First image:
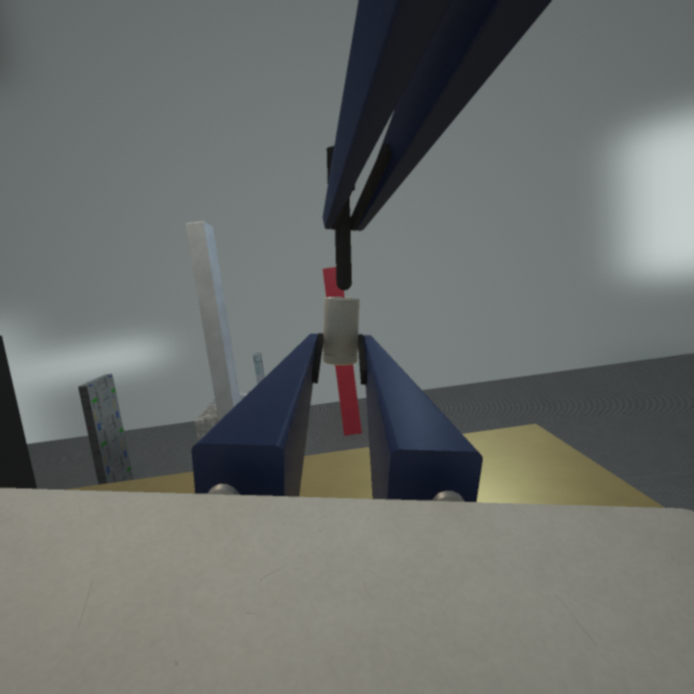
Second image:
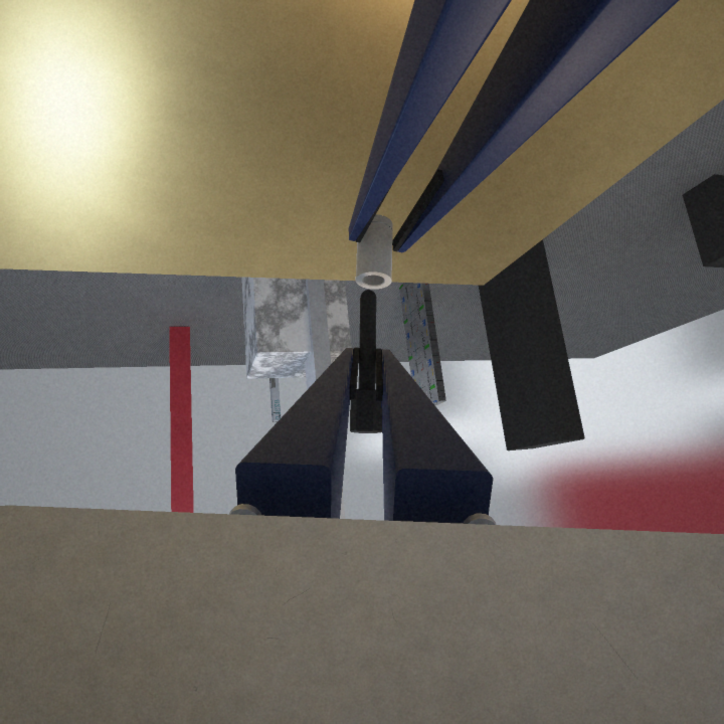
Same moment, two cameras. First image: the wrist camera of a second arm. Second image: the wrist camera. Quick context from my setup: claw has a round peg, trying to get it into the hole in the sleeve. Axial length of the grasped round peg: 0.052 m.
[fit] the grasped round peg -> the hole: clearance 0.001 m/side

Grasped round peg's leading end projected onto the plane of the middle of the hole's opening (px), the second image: (368, 283)
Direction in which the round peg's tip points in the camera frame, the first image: [0.03, 1.00, 0.06]

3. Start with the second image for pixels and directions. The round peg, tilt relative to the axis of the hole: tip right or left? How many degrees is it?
Left, 1.0°

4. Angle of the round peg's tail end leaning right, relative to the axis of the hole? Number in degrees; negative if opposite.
1.0
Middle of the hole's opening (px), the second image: (373, 280)

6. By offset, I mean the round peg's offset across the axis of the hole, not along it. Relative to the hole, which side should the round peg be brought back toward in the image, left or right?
Right

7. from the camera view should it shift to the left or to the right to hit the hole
to the right
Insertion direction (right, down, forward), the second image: [0.04, -0.95, 0.32]
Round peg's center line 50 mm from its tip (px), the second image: (366, 427)

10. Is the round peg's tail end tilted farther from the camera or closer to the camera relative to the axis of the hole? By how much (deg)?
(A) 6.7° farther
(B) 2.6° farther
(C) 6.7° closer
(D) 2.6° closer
A

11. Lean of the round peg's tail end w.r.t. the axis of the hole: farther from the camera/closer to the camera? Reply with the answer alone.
Farther

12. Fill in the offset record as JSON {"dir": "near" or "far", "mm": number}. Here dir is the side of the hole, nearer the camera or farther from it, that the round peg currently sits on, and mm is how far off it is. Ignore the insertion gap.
{"dir": "far", "mm": 2.2}
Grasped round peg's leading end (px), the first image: (344, 290)
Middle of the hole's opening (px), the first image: (341, 298)
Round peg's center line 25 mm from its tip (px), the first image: (342, 222)
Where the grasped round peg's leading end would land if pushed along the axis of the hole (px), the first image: (344, 297)
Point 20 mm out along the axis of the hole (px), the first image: (343, 242)
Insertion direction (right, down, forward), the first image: [-0.03, 0.99, 0.17]
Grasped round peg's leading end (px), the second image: (368, 290)
